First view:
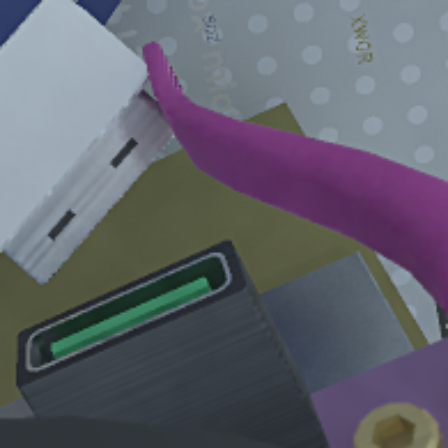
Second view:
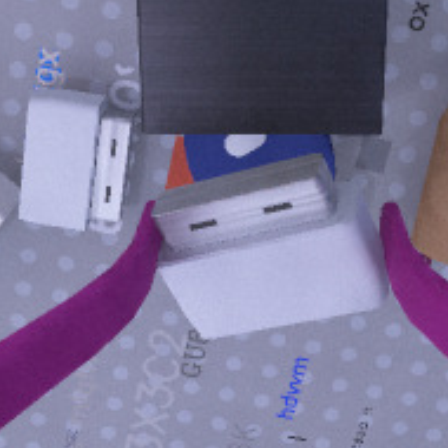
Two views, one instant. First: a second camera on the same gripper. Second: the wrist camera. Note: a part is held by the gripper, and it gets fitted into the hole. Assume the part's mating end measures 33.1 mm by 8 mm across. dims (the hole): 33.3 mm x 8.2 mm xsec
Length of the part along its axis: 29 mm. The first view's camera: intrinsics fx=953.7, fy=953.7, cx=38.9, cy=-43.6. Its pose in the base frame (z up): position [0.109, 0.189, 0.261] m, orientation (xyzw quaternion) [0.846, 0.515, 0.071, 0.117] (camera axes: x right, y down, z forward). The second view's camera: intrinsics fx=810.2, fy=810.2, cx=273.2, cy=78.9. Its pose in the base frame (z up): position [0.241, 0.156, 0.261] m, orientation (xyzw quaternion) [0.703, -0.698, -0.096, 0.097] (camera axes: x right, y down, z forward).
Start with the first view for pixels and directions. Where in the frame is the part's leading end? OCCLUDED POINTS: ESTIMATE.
(111, 200)

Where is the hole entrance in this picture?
(125, 311)

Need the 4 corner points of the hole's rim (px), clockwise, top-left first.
(30, 336), (219, 252), (229, 284), (30, 371)

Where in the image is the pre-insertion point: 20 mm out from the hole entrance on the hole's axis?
(67, 209)

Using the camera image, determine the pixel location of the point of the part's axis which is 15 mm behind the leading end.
(39, 138)

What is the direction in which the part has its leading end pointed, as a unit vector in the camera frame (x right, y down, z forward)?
[0.75, 0.66, -0.01]

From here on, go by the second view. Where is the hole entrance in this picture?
(262, 121)

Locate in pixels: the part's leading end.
(234, 184)

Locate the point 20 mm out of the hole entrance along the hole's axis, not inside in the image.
(262, 231)

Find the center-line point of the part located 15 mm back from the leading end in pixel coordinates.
(266, 246)

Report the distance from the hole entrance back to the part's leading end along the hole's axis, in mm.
14.3

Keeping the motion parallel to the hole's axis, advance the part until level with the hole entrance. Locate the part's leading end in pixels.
(233, 108)

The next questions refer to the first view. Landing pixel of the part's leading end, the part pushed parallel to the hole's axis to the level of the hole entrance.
(150, 271)

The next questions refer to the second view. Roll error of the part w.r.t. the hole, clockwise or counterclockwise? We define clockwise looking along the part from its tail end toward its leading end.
Counterclockwise

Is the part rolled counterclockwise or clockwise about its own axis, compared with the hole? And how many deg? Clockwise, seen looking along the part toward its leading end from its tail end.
11 deg counterclockwise

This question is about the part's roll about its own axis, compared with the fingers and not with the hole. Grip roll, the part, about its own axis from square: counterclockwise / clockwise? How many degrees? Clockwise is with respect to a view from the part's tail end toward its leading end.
9 deg counterclockwise

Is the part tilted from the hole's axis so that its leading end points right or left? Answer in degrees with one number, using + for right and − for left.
-23

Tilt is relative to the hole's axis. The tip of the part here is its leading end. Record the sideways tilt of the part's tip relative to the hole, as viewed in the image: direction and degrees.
Left, 23°

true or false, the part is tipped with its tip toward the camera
true

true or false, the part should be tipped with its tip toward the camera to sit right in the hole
false

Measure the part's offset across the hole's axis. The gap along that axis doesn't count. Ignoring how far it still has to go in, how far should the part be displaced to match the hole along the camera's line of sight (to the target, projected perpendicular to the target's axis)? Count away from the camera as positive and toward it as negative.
-7.3 mm

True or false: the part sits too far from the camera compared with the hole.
True

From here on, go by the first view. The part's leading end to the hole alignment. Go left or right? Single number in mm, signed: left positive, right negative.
6.5

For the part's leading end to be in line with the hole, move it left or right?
Left
